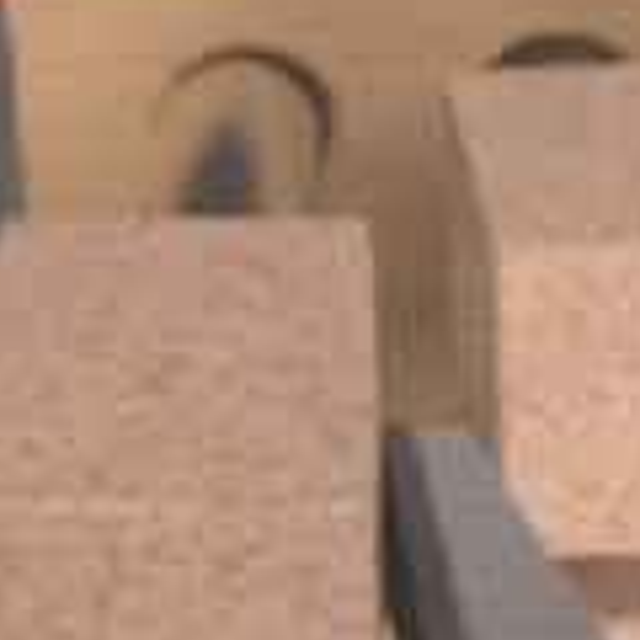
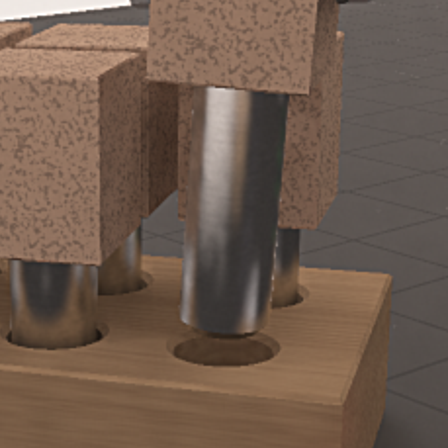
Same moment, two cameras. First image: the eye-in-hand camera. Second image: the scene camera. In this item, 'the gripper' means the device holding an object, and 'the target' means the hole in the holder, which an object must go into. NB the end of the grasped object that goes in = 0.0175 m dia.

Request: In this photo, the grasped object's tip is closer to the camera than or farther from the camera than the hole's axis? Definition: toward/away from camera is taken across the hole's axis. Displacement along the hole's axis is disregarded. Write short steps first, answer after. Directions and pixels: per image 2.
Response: Image 2: leading end at (223, 326), hole at (222, 346)
Image 1: leading end at (239, 128), hole at (247, 133)
Let g be the gap along the axis, d the offset away from image 2's camera, and s the offset to the right in image 2
s ≈ 0.0 mm
In image 2 it looks 3.8 mm out along the axis: 0.94 g + 0.35 d = 3.8
In image 1 it looks -0.5 mm out along the axis: 0.41 g + 0.87 d + 0.26 s = -0.5
Solving: g = 5.2 mm, d = -3.0 mm
Final answer: Closer
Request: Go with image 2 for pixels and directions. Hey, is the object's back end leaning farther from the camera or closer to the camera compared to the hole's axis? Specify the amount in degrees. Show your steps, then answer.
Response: If it were straight, the object would be seen about 70° from end-on
It's seen about 69° from end-on
Its back end leans 70 - 69 = 1° closer to the camera, so its leading end points farther from the camera
Final answer: 1 degree closer
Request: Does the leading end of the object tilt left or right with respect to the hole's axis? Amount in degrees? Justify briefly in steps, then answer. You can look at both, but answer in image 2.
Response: Leading end at (223, 326)
50 mm back along its center line: (243, 70)
If it were straight, that would be at (227, 69)
The difference has a component of 15.2 px right
At about 5.52 px/mm, that's 15.2 / 5.52 = 2.8 mm
Its back end leans asin(2.8 / 50) = 3° that way, so its leading end points left
Final answer: 3 degrees left
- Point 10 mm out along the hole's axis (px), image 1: (246, 171)
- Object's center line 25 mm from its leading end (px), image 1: (221, 235)
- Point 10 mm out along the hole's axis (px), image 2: (223, 298)
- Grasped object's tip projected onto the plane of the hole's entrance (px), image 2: (223, 351)
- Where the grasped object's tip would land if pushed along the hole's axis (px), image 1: (240, 109)
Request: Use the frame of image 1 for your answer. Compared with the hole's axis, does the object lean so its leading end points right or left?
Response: Right
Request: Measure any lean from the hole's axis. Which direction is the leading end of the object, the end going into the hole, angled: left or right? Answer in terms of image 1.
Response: right
